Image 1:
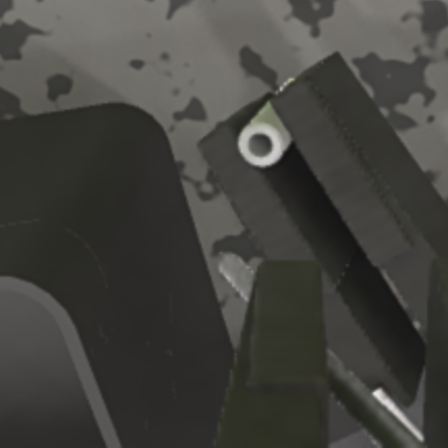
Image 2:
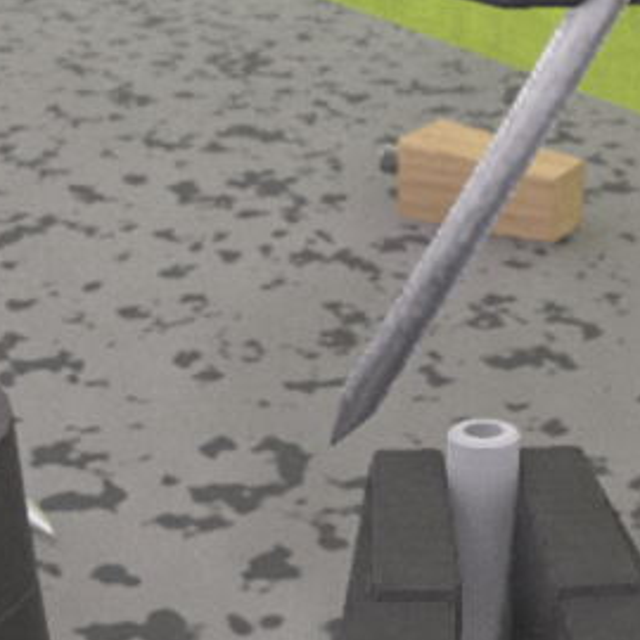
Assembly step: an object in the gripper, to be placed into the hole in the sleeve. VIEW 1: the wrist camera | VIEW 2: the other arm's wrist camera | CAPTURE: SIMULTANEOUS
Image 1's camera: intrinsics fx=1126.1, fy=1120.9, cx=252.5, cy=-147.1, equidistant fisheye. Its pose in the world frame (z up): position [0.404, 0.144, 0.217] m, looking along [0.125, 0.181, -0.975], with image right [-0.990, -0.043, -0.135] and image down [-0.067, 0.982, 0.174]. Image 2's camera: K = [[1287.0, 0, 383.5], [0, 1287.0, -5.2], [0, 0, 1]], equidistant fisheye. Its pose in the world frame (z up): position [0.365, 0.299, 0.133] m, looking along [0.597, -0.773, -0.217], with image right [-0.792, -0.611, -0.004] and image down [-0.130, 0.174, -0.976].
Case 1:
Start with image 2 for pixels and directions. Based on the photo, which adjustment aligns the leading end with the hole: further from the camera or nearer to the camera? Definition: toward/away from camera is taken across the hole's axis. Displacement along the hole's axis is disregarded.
further
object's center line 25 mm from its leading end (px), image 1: (274, 312)
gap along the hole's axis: 3.1 mm
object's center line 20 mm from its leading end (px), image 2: (447, 258)
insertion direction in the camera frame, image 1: [0.22, -0.03, 0.97]
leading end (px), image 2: (331, 443)
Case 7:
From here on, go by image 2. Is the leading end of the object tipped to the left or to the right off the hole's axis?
left
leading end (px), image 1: (220, 253)
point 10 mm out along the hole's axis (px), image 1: (244, 165)
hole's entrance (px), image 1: (260, 145)
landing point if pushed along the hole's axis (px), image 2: (332, 478)
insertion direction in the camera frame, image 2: [0.00, 1.00, 0.05]
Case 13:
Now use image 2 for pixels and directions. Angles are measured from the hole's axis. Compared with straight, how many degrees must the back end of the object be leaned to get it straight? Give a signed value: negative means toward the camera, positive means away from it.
+14°
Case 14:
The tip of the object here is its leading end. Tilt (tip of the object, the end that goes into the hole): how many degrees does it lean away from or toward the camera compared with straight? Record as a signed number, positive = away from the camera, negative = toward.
14°
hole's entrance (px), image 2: (483, 430)
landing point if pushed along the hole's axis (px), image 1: (225, 246)
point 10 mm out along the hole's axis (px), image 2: (486, 327)
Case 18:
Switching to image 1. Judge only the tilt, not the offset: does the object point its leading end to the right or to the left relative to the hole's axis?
left
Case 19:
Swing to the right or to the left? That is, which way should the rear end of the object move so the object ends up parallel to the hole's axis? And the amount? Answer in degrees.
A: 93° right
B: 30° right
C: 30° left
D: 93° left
C
